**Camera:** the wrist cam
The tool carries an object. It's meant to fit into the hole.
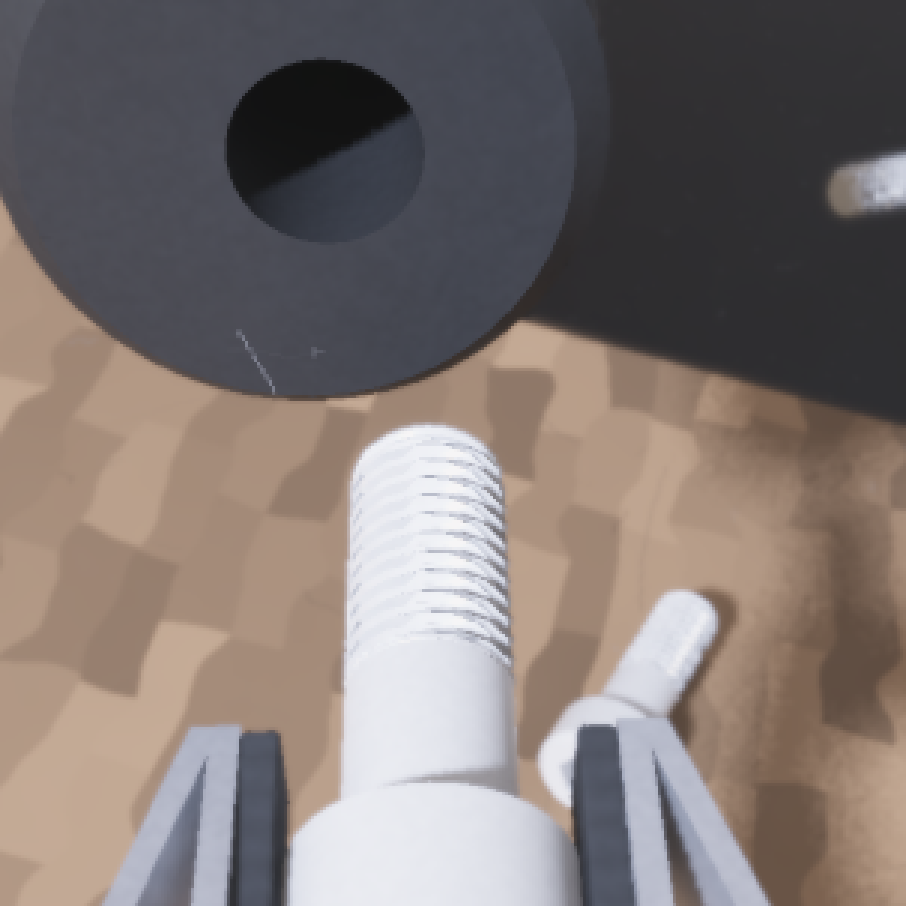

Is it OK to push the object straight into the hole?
No. Move the object 6 mm left and 21 mm to the near side. Then slide it straight in.
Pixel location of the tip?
(427, 483)
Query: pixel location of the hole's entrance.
(324, 155)
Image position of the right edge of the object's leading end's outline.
(502, 484)
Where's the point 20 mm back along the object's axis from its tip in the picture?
(429, 717)
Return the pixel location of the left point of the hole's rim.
(225, 154)
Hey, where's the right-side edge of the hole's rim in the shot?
(424, 156)
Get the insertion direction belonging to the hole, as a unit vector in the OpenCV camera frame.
[0.01, -0.81, 0.59]
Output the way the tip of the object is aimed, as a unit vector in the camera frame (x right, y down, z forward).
[0.01, -0.79, 0.61]
